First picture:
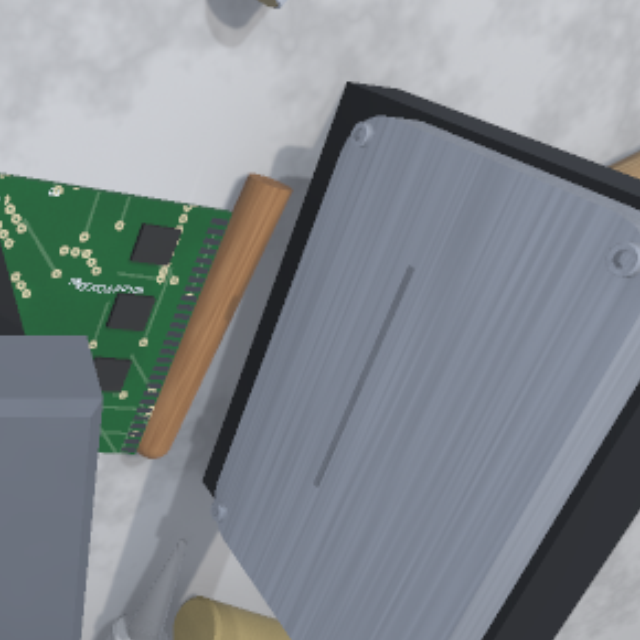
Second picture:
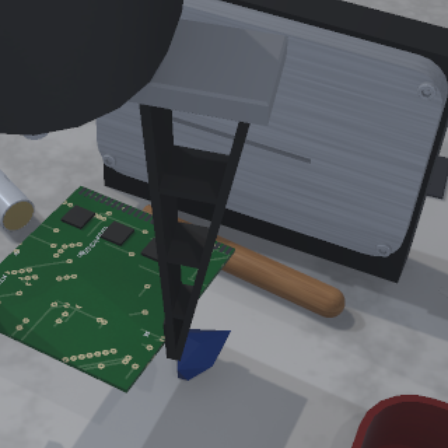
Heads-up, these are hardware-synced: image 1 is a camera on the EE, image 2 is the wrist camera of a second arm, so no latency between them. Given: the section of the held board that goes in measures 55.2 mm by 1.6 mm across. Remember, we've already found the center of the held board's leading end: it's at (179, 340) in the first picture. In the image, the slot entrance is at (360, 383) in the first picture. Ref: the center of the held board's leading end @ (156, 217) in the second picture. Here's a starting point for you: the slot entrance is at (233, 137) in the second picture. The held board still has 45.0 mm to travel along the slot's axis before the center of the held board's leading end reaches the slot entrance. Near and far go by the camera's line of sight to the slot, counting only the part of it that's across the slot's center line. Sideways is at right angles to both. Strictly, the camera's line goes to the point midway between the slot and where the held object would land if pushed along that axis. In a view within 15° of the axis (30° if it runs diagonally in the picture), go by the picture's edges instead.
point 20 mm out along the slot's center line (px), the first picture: (279, 380)
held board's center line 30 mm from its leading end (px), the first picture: (44, 327)
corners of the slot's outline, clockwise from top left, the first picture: (407, 266), (413, 270), (318, 487), (313, 481)
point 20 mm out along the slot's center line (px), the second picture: (210, 172)
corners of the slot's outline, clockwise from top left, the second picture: (159, 112), (309, 158), (309, 163), (159, 117)
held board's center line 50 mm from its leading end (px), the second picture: (66, 317)
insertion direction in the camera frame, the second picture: [0.40, -0.67, 0.63]
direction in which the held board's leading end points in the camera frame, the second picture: [0.47, -0.59, 0.65]
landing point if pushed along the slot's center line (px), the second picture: (211, 134)
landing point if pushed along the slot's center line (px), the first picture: (369, 349)
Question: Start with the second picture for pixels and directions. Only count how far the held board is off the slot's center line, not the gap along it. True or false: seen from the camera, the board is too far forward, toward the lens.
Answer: False
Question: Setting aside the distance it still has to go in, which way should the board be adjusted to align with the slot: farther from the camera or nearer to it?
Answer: Nearer
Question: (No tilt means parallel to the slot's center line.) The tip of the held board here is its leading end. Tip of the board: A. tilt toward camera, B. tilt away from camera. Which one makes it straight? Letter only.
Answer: A
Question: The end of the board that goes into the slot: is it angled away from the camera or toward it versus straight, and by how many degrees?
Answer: Away from the camera, 2°
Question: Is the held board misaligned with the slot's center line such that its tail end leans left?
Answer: yes
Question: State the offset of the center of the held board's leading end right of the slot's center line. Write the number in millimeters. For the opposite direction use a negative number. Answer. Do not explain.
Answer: -6.5
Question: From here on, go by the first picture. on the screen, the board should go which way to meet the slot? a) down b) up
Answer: a
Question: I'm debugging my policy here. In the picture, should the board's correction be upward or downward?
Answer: Downward
